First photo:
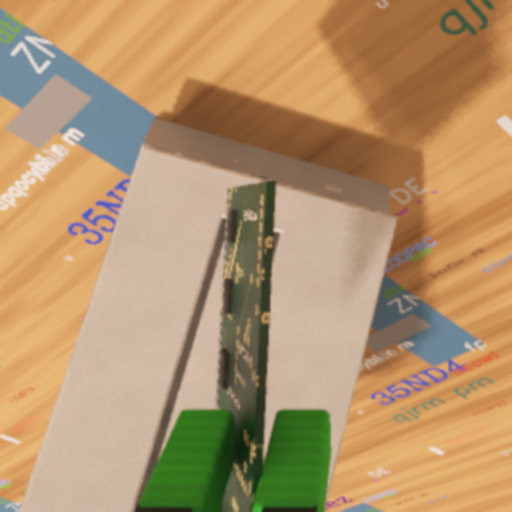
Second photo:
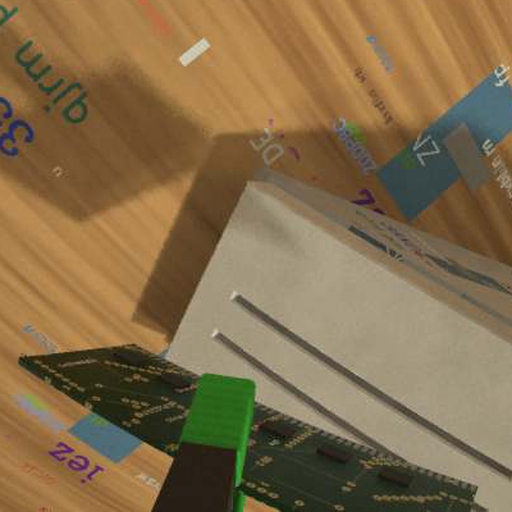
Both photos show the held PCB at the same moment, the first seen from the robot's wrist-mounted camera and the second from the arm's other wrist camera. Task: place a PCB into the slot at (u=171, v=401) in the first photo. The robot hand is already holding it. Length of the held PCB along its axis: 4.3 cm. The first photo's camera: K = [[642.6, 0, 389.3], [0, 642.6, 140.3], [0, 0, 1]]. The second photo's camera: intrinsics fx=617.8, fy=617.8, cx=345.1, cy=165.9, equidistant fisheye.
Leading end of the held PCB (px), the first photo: (218, 409)
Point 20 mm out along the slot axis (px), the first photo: (168, 425)
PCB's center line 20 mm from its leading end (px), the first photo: (233, 440)
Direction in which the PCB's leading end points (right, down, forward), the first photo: [-0.38, 0.10, 0.92]
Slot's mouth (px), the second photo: (342, 424)
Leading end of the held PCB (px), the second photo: (287, 418)
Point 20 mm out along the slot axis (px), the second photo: (315, 448)
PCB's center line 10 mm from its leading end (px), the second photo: (270, 427)
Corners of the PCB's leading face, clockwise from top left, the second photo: (141, 347), (468, 482), (465, 488), (140, 352)
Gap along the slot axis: 0.0306 m
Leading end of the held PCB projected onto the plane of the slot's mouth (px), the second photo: (334, 386)
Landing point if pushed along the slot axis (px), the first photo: (214, 377)
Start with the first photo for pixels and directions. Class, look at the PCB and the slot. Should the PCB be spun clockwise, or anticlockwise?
clockwise
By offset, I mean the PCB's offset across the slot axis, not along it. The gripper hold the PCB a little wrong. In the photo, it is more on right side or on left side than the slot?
Right side
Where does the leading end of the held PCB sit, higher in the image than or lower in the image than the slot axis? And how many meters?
0.0053 m higher
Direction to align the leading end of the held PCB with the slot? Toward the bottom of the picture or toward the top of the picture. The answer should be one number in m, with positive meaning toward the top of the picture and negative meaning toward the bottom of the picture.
-0.0053
